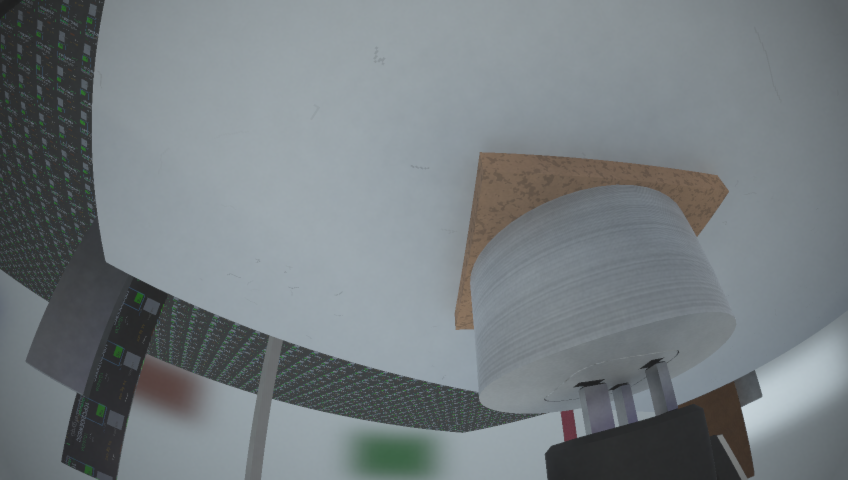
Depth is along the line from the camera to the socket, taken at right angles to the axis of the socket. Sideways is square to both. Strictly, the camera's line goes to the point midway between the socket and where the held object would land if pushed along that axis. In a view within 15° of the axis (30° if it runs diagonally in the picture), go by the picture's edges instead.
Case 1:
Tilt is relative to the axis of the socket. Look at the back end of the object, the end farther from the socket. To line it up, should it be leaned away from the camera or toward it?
Toward it
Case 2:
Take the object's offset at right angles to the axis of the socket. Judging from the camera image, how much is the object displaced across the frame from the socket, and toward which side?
0.9 mm toward the right
